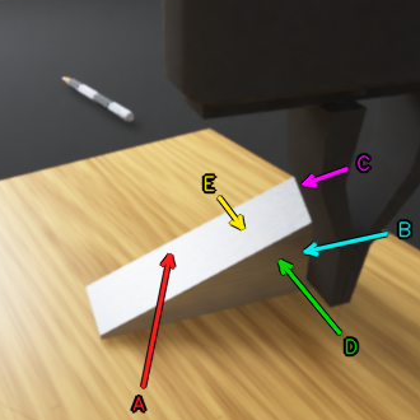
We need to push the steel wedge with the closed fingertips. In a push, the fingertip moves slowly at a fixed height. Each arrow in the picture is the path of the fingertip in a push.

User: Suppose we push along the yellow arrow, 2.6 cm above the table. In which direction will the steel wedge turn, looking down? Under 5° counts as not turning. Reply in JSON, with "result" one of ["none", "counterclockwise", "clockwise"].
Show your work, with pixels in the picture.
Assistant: The push goes from [219, 197] to [242, 227].
In the picture, it goes mostly down.
The center of mass is at [246, 254]. Projected to the push's height, it's at [248, 235].
The push's line passes through the center of mass.
Pushing down, through the center of mass, slides it with almost no turn.
Answer: {"result": "none"}
